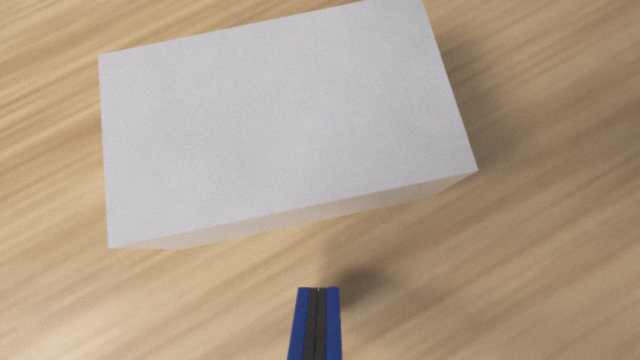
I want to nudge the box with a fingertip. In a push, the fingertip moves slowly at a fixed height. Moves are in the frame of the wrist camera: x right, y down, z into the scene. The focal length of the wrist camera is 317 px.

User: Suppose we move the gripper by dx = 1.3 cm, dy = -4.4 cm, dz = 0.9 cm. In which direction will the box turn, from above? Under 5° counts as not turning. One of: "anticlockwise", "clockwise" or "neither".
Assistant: anticlockwise

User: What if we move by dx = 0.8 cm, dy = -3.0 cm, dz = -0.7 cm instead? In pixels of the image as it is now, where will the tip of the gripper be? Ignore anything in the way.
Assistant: (346, 215)

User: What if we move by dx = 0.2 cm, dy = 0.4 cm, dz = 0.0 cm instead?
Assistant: (326, 324)

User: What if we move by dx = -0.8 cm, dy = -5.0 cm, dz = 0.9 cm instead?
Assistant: (294, 150)
